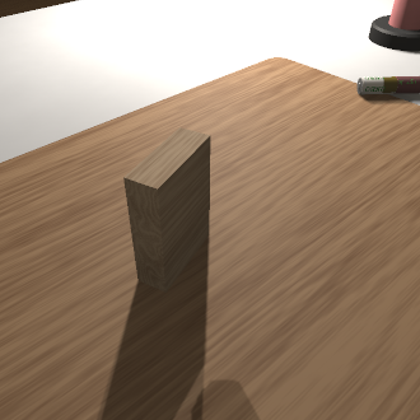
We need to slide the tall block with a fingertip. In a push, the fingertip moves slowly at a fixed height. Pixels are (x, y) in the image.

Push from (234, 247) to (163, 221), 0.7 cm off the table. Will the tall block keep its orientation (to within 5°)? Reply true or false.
false
